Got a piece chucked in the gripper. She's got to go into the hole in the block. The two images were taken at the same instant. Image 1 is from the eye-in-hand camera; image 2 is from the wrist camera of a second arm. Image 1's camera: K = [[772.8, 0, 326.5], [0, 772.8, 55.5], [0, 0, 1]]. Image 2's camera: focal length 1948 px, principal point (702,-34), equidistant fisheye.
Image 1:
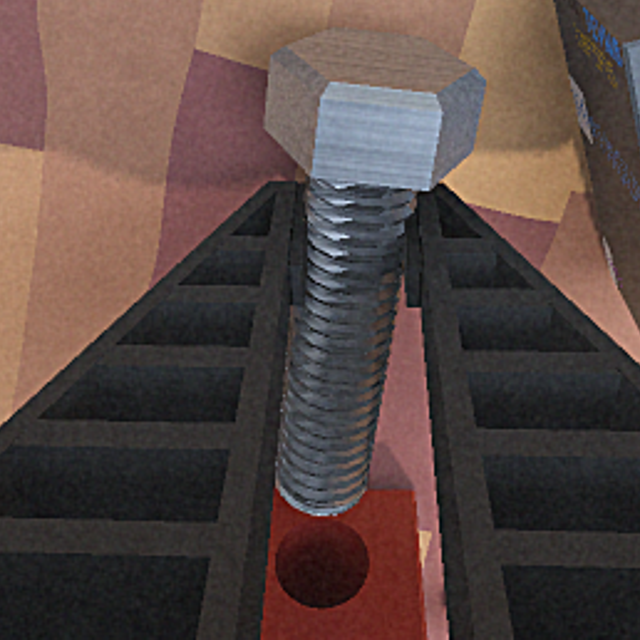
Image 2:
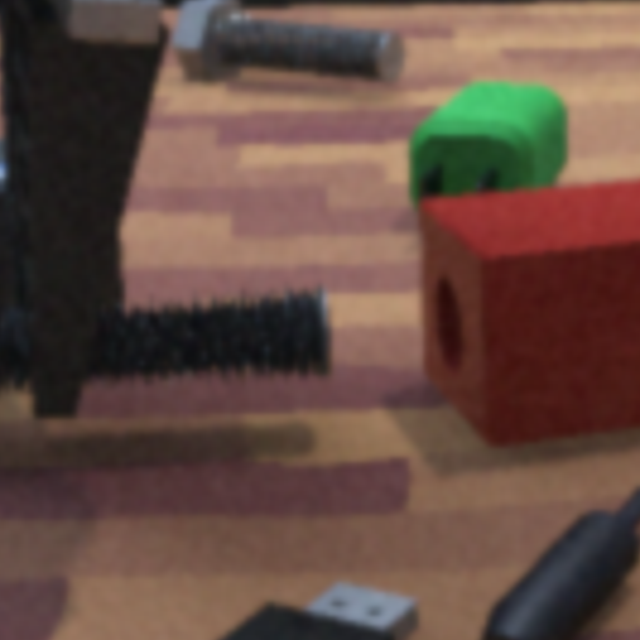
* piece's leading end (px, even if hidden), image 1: (319,475)
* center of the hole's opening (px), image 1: (322,560)
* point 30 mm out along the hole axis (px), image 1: (319,426)
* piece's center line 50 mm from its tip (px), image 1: (358,209)
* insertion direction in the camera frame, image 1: [0.01, 0.94, 0.34]
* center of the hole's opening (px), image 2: (448,324)
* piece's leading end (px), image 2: (327,331)
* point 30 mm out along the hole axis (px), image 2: (275,343)
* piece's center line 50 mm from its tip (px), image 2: (26,349)
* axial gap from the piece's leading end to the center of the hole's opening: 21.1 mm
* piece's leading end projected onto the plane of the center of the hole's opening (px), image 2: (448,318)
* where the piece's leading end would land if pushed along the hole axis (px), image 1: (321,567)
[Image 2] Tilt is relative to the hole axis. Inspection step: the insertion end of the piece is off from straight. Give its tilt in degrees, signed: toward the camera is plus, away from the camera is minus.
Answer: 7°
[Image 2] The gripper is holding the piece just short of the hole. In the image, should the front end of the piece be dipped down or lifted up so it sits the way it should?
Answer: up
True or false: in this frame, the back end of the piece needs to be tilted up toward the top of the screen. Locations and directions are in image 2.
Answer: False
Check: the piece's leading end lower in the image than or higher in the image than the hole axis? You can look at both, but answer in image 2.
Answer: higher
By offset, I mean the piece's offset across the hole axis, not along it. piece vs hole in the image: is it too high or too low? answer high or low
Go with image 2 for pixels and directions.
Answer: high
